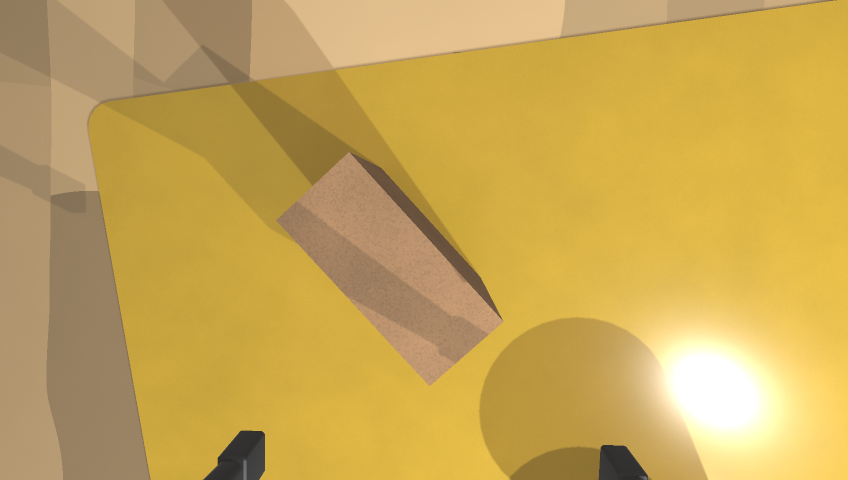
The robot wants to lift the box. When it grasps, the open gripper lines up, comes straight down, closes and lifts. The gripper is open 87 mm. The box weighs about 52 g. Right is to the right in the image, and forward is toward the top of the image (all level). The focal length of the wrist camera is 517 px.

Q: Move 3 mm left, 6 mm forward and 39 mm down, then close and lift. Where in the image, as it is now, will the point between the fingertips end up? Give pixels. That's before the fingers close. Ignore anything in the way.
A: [424, 381]

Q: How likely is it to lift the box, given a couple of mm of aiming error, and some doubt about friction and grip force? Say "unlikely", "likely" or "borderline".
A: unlikely
